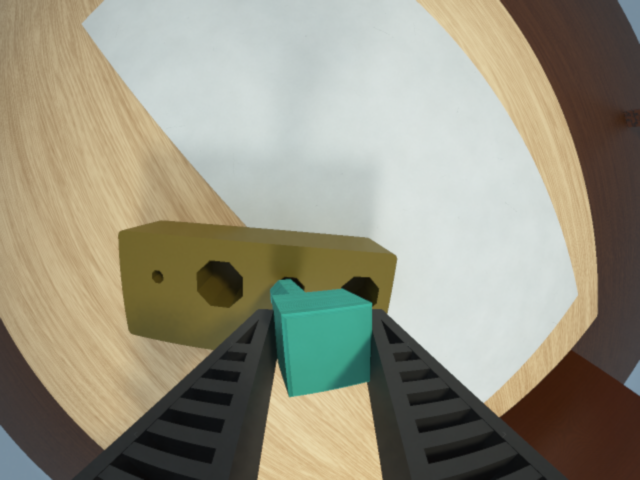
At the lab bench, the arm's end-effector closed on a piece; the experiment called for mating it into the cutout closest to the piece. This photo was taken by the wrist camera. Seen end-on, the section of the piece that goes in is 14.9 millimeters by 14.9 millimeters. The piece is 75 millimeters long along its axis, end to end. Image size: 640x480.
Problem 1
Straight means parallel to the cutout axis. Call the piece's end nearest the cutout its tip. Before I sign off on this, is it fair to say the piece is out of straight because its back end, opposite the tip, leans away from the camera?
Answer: No
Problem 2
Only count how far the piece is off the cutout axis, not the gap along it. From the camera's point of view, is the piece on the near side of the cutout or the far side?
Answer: The near side.
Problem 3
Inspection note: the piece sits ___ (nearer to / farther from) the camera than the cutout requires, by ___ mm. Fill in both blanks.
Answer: Nearer to, 1 mm
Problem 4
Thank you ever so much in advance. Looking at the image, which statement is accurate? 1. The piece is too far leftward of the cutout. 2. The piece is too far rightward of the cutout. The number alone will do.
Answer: 1
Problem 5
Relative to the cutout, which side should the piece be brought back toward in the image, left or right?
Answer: Right
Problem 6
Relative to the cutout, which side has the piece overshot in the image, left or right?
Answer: Left
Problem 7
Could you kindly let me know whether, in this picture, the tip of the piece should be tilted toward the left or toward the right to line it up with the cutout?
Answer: The tip should be tilted toward the right.
